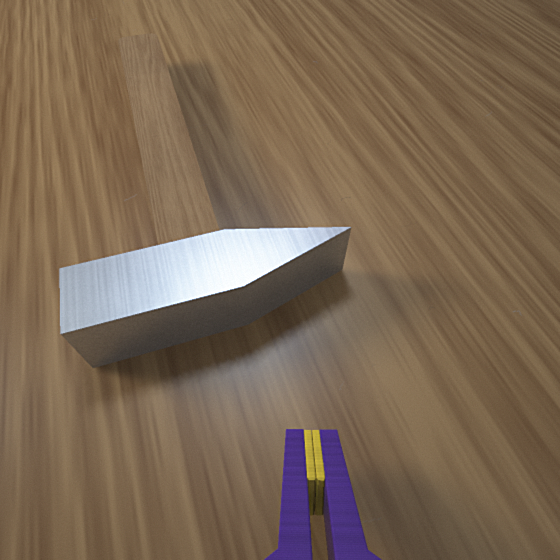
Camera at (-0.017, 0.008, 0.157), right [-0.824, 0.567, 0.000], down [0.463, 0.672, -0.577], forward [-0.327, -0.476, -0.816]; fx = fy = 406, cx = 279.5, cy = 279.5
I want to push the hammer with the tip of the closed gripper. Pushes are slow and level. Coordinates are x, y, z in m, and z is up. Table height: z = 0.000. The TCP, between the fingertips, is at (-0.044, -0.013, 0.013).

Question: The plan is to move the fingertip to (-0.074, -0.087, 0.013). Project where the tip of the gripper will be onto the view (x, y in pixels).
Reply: (266, 263)

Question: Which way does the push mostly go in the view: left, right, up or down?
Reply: up

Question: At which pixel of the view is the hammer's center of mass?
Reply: (188, 267)

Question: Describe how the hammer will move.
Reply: It slides, and turns counterclockwise by about 20° (seen from above).
